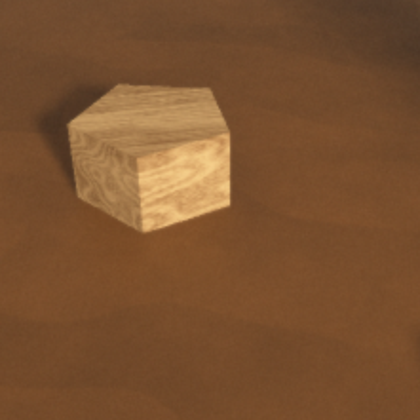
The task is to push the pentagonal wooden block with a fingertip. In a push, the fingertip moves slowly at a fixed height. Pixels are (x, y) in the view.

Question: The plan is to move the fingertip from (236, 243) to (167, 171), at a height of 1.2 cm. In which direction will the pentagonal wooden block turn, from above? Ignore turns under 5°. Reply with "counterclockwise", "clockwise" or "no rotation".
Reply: no rotation
